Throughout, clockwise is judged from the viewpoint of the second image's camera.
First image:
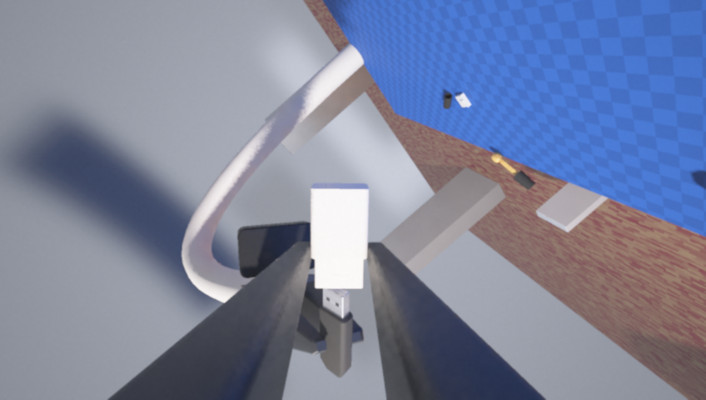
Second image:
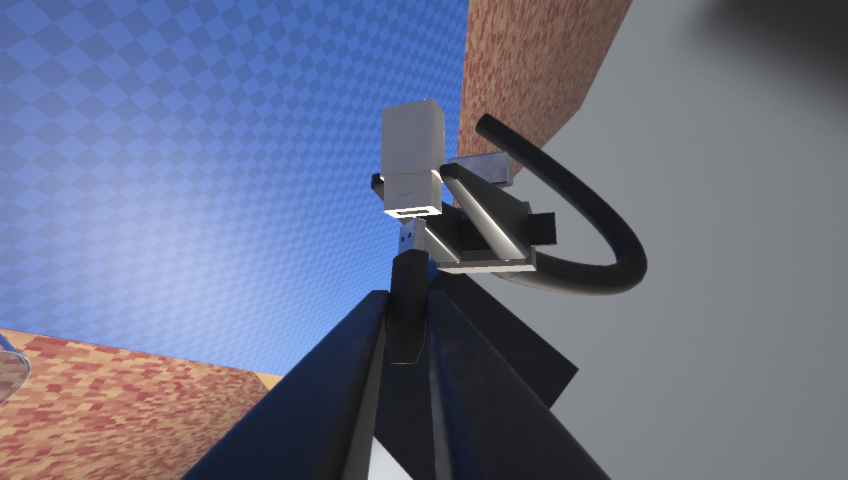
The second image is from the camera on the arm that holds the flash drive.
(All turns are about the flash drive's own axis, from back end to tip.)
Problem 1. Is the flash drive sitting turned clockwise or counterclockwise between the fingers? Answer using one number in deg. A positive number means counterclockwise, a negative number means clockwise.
-28
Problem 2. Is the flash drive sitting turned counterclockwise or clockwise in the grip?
clockwise
